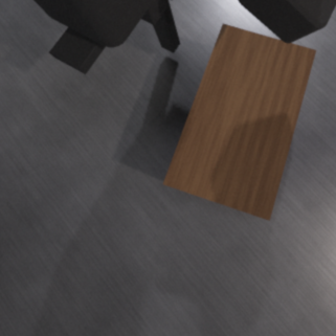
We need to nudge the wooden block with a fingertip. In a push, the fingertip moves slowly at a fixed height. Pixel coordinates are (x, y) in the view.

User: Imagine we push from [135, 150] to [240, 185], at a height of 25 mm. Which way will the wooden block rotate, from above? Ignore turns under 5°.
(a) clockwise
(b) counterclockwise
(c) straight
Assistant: b
